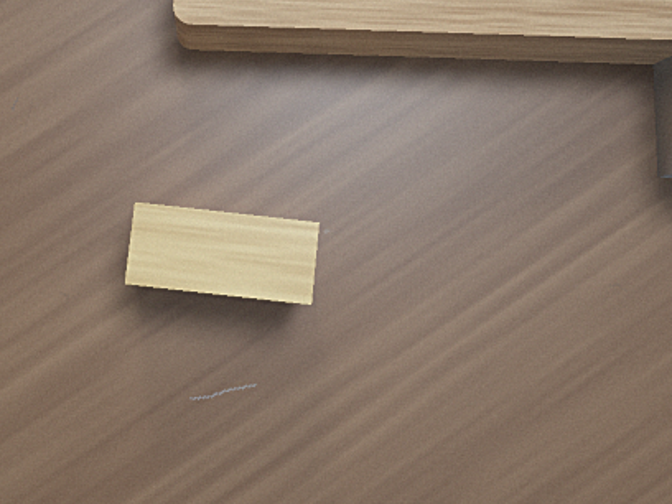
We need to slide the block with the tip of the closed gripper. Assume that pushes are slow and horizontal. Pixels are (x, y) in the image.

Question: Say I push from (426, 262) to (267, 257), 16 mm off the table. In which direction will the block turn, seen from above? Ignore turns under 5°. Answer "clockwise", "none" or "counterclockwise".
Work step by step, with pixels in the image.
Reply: In the image, it goes mostly left.
The center of mass is at (221, 254).
The push's line passes through the center of mass.
Pushing left, through the center of mass, slides it with almost no turn.
Answer: none
